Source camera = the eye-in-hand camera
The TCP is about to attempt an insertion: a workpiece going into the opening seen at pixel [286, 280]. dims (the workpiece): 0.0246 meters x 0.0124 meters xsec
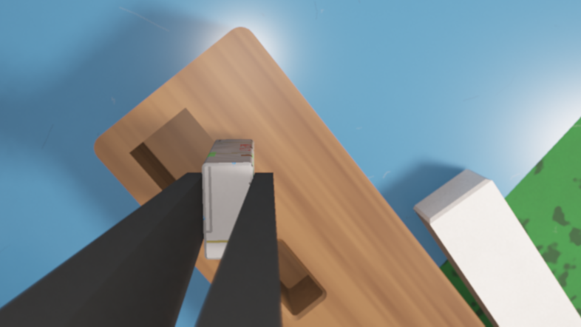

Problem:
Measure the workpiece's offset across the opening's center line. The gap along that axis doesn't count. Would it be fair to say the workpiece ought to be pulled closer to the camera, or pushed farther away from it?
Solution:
pushed

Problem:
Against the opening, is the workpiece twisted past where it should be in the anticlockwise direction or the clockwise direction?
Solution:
clockwise

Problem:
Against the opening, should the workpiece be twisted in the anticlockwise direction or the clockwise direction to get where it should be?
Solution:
anticlockwise

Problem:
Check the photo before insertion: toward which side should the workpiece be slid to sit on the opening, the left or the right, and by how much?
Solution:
The right, 13.2 mm

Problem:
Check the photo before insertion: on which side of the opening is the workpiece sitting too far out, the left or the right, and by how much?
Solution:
The left, 13.2 mm

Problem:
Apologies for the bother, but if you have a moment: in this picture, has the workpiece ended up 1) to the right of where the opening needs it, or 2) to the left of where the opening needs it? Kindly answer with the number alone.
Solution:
2

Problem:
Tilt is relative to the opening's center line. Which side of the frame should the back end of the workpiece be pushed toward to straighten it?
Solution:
Right

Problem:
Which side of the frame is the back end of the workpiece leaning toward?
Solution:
Left

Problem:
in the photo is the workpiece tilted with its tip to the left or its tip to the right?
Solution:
right
